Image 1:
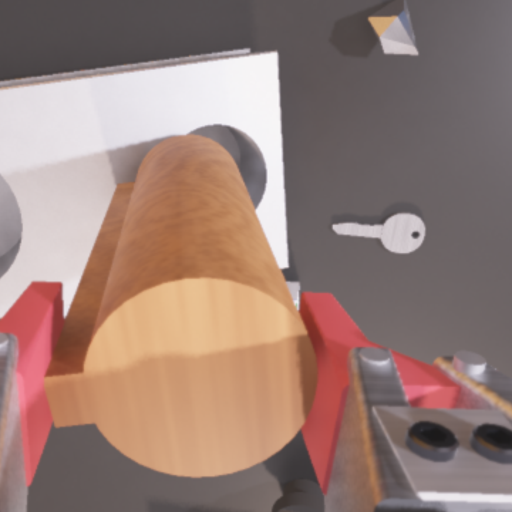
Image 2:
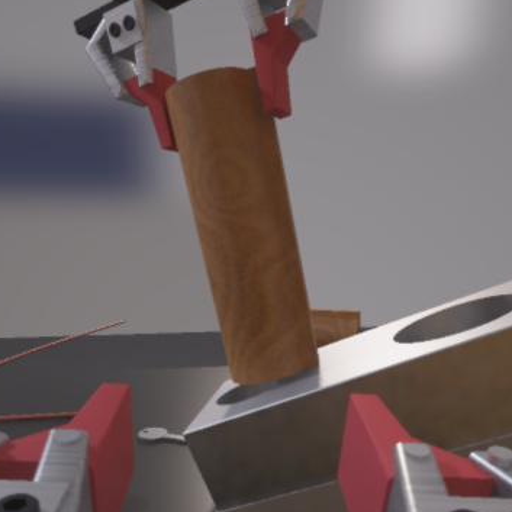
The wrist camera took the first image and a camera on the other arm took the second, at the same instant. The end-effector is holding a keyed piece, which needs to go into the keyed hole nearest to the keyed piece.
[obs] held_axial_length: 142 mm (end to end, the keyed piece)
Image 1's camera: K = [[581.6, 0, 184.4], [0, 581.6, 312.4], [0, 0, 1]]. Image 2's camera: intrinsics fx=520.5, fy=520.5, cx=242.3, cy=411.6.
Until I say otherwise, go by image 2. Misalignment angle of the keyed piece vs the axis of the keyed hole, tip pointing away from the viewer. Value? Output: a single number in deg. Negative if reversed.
1
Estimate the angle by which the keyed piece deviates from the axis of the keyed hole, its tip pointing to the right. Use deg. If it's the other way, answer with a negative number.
-10
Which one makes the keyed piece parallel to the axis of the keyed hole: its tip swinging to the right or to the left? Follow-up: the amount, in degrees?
10° right
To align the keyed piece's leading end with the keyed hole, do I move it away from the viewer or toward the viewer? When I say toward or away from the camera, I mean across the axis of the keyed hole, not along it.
away
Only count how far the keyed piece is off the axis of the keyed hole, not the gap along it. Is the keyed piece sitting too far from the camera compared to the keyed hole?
No
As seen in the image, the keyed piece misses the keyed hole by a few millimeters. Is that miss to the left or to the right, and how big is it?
To the right, 12 mm
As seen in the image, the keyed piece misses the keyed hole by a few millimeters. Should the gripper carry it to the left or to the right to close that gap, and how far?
To the left, 12 mm
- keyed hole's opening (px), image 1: [215, 180]
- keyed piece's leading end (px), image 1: [188, 188]
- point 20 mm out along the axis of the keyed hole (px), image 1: [226, 190]
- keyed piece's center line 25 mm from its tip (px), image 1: [189, 205]
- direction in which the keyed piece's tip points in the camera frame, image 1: [-0.01, -0.44, 0.90]
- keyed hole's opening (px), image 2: [252, 387]
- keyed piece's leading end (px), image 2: [269, 372]
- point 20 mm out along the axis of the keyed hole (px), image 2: [238, 354]
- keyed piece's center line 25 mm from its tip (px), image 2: [259, 327]
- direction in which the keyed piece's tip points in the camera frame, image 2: [0.22, 0.94, 0.27]
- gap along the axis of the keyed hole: 5 mm
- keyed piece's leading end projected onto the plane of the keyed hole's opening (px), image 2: [272, 380]
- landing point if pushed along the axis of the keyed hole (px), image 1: [186, 186]
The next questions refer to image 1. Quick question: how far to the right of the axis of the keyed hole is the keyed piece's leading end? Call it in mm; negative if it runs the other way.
-12
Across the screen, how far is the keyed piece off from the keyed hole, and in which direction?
12 mm to the left
